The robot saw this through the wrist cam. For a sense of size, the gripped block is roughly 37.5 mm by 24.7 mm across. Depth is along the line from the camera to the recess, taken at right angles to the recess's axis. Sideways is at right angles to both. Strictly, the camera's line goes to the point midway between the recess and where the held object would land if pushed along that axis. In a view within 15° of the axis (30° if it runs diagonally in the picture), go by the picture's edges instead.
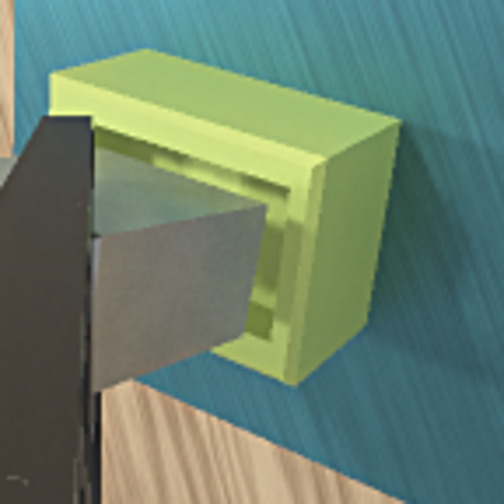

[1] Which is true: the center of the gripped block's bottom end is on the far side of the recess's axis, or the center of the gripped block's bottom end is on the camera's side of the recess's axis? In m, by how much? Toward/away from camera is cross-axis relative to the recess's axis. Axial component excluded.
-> 0.0035 m to the camera's side
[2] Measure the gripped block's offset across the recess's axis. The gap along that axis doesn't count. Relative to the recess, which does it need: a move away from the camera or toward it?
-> away
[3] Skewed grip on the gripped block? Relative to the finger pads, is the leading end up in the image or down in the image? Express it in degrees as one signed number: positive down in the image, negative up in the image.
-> 15
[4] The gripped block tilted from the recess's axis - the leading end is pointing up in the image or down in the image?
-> down
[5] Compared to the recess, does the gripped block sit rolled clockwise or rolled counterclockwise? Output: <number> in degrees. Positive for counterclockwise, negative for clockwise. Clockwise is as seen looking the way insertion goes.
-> 1
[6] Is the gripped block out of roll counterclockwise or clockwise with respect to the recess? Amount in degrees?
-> 1° counterclockwise
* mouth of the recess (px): (180, 231)
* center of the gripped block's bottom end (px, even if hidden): (174, 239)
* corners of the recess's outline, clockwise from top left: (93, 123), (290, 188), (270, 342), (87, 268)
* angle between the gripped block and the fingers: 44°
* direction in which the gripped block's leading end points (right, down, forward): [0.52, -0.12, 0.85]
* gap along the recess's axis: 0.0065 m
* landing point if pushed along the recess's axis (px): (194, 228)
